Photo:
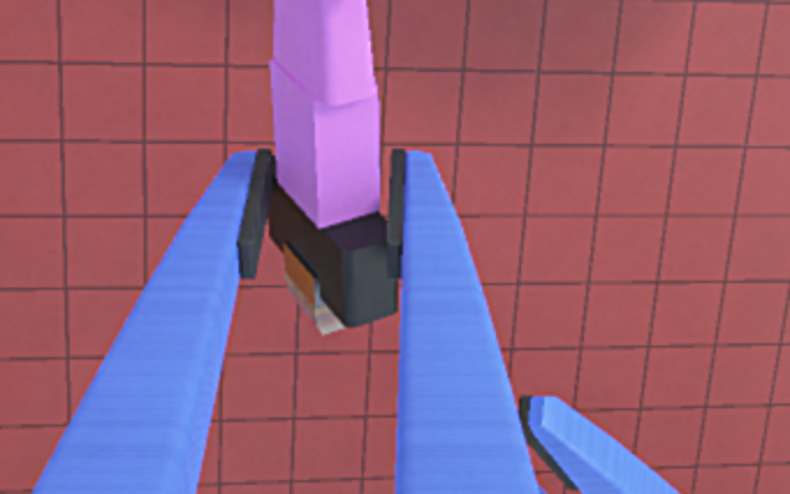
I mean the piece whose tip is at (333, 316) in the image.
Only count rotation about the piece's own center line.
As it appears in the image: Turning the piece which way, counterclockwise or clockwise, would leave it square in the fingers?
clockwise
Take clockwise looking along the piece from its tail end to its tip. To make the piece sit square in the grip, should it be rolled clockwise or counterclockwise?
clockwise
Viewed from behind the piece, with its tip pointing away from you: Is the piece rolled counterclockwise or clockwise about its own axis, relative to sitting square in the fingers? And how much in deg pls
counterclockwise, 29.8°
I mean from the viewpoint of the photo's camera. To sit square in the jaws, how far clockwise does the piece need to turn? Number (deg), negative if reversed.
+29.8
